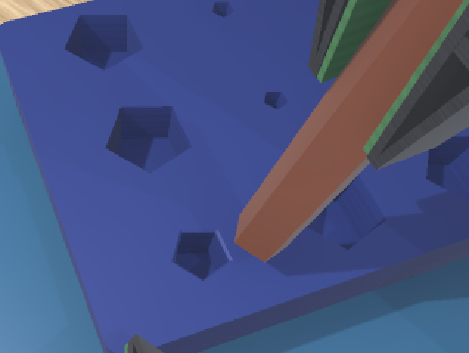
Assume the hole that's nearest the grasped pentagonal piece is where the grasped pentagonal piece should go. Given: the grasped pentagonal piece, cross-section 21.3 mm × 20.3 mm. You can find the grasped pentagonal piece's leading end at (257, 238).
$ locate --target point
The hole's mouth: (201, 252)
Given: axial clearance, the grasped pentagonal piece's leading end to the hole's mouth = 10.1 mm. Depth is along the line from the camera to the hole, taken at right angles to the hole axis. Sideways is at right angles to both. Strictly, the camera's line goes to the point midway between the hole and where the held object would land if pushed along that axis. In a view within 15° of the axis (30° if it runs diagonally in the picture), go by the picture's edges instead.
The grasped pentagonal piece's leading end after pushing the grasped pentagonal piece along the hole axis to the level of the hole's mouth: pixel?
(249, 251)

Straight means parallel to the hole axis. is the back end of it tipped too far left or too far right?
right

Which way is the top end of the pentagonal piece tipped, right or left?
It's tipped right.

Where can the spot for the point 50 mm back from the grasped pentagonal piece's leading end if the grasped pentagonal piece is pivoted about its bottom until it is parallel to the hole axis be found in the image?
(323, 133)

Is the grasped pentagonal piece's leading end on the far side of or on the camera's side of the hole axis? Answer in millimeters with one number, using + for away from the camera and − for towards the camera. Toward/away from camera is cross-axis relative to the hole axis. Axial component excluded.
9.2

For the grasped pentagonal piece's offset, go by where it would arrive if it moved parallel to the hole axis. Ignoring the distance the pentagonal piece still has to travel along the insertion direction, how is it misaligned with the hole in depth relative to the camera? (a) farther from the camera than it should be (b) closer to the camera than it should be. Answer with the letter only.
a

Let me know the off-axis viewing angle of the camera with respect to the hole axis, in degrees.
31°

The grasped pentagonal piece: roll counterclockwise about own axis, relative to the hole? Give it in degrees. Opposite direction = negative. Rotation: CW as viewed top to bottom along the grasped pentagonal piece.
1

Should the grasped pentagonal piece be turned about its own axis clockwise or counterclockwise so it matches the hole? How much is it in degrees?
Clockwise, 1°

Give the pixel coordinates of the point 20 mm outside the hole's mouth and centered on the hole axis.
(212, 223)

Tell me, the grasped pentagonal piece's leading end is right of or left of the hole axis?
Right

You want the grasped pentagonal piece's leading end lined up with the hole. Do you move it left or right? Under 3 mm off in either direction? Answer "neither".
Left

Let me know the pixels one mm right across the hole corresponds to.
2.5

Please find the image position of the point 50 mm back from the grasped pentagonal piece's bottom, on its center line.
(353, 125)

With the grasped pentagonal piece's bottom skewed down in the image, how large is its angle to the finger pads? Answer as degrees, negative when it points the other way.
1

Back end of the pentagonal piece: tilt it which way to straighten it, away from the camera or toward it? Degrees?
Toward the camera, 9°

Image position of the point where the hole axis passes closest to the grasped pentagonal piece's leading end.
(206, 238)
